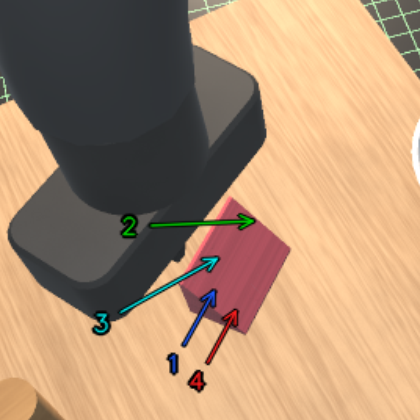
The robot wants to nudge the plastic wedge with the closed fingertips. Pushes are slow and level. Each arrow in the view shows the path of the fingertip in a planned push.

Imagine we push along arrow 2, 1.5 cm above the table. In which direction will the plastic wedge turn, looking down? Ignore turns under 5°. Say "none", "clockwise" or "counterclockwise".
clockwise
